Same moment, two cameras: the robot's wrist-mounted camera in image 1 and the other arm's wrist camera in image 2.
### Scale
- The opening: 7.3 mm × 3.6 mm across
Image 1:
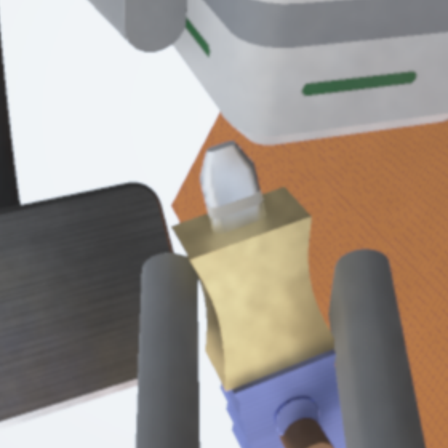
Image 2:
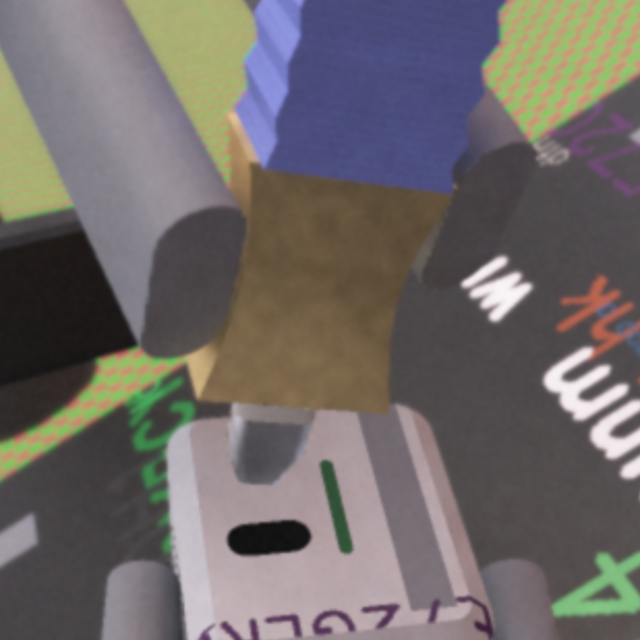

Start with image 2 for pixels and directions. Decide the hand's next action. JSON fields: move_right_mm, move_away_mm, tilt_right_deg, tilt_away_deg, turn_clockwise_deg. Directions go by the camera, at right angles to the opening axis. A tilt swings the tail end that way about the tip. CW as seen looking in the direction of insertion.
{"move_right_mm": 1.1, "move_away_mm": 3.2, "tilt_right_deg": -11, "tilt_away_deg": -13, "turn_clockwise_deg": 2}
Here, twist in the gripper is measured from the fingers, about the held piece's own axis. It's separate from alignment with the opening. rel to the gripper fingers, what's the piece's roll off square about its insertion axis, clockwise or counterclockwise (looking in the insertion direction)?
clockwise
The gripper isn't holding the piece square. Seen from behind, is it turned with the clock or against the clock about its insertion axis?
It's turned with the clock.
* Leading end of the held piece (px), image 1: (221, 146)
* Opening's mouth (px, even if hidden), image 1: (251, 67)
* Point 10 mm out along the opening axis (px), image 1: (245, 151)
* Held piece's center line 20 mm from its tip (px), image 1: (258, 298)
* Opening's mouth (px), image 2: (269, 537)
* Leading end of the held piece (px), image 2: (256, 479)
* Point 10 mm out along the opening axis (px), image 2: (271, 456)
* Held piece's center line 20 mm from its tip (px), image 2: (315, 248)
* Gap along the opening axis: 10.8 mm
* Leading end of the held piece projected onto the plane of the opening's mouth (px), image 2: (254, 567)
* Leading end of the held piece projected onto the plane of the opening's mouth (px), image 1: (226, 57)
